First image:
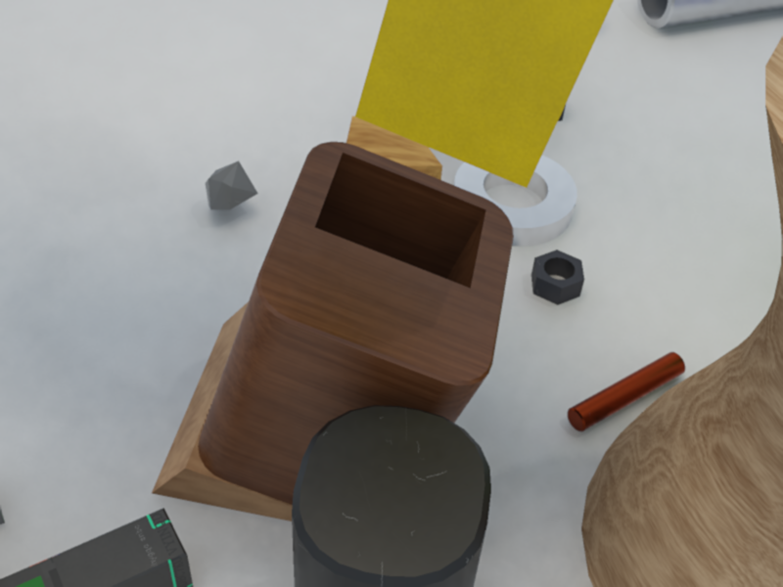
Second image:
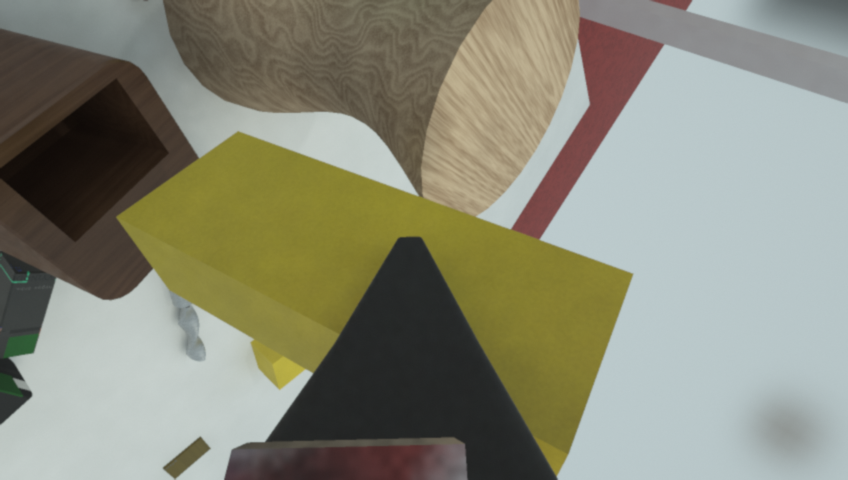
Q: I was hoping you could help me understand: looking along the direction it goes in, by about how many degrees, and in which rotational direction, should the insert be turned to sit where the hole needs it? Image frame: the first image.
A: 7° counterclockwise

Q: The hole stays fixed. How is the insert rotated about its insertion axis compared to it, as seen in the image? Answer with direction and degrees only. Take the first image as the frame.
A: clockwise 7 degrees

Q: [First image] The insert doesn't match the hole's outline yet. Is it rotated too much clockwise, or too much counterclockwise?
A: It's rotated too much clockwise.

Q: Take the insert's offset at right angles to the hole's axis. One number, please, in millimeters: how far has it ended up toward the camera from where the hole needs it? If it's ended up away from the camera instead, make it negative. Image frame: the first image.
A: +5.6 mm

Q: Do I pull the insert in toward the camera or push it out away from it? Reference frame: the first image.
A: Push it out away from the camera, 5.6 mm.

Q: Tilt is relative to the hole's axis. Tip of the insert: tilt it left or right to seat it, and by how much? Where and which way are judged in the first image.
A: Left by 5°

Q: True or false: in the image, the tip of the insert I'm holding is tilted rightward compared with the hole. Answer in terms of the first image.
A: True
